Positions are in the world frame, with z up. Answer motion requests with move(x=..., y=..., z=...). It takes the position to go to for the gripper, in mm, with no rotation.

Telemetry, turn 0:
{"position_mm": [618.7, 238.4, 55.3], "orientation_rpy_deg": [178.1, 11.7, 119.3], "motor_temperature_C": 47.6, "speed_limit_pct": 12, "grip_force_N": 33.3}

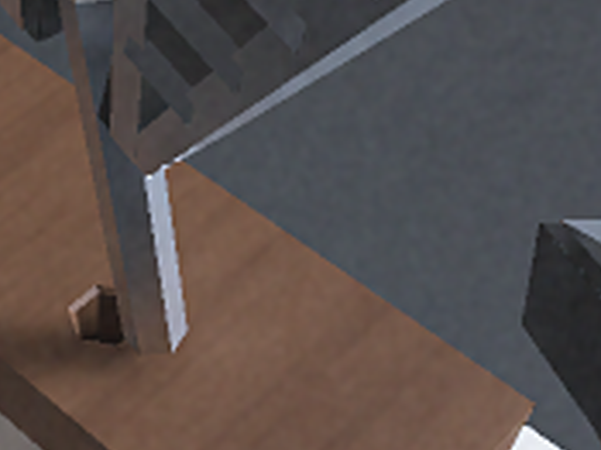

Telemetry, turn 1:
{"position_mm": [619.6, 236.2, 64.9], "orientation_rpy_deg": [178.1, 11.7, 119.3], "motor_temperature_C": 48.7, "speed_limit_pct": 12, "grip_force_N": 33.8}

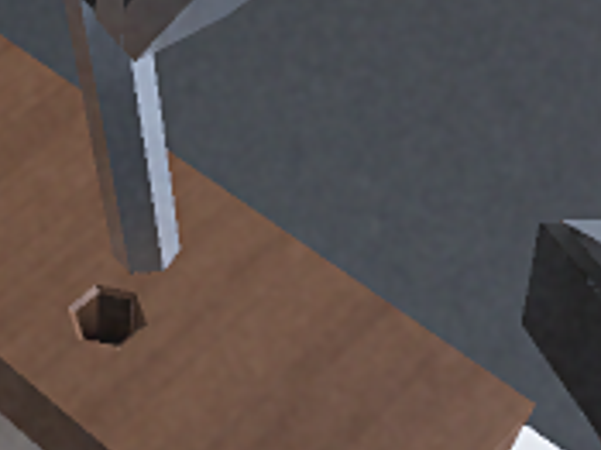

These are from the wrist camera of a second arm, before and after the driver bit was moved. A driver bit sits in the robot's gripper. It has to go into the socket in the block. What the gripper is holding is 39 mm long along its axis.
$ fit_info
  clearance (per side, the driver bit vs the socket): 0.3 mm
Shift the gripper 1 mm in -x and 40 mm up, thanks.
move(x=618.6, y=236.2, z=104.9)
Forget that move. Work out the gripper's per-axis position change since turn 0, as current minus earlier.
[0.9, -2.2, 9.6]
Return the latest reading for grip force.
33.8 N
